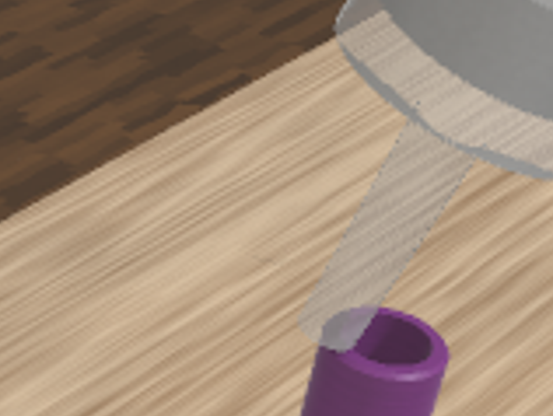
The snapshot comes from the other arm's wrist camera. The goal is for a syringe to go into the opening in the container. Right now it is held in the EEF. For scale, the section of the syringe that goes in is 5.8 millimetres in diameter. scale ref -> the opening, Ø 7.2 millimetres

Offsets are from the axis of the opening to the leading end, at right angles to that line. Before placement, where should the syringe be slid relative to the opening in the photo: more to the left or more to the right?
It should be slid more to the right.

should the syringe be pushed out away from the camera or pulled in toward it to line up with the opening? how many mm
pushed out away from the camera, 2.1 mm

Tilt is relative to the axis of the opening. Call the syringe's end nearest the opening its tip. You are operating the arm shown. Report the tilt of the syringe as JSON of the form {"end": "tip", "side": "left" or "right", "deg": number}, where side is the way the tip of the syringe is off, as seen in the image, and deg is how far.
{"end": "tip", "side": "left", "deg": 13}

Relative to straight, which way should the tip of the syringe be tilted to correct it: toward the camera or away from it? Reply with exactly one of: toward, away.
away
